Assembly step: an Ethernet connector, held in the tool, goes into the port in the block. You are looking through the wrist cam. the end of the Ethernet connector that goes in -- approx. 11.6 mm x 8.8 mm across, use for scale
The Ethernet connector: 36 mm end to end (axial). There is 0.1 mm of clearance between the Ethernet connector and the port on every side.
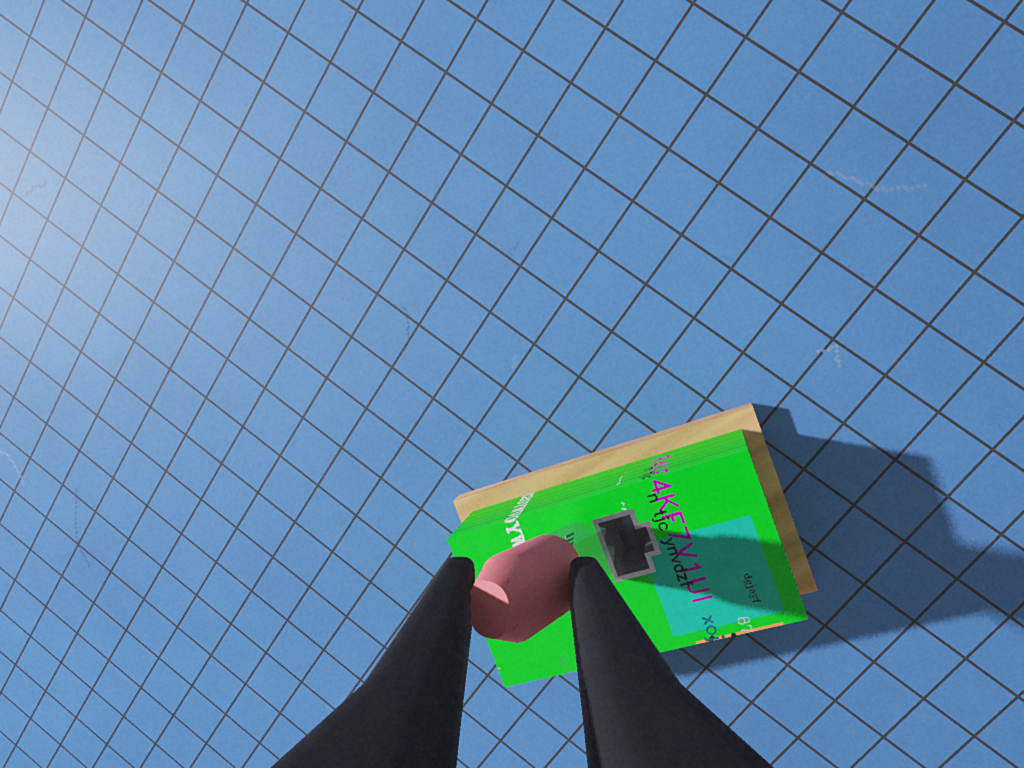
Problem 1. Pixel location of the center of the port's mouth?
(623, 545)
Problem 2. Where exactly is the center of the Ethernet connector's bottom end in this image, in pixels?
(588, 553)
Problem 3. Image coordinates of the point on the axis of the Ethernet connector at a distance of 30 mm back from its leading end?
(509, 597)
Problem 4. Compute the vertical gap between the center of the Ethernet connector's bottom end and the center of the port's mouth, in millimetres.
5.1 mm
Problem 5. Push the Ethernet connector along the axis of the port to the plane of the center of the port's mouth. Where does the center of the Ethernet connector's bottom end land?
(592, 543)
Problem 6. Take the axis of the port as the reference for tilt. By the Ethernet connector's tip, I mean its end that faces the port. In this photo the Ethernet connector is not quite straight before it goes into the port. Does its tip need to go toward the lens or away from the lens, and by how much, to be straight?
Toward the lens, 2°
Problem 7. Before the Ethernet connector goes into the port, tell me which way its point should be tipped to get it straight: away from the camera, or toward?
Toward
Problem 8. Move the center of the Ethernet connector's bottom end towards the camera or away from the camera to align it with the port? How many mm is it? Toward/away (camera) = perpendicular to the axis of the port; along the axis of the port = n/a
towards, 1.8 mm
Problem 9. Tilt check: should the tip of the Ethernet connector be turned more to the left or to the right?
left
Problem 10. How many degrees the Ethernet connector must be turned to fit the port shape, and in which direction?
23° counterclockwise
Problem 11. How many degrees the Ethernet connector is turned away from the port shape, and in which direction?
23° clockwise
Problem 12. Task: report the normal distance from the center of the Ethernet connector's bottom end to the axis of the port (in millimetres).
6.5 mm
